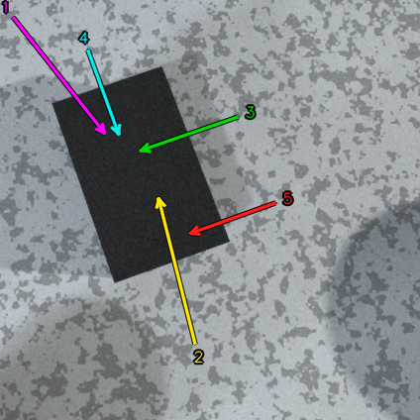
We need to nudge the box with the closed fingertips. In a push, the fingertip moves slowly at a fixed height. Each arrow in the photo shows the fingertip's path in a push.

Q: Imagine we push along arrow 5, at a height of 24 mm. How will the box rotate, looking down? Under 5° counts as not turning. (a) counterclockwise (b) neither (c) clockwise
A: c
